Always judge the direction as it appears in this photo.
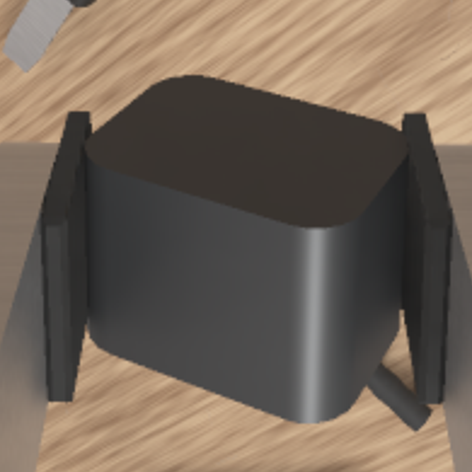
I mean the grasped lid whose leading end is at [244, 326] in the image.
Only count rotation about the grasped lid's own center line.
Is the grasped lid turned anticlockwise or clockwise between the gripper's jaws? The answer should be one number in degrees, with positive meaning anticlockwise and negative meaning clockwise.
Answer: -27
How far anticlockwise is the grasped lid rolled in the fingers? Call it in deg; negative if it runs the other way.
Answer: -27
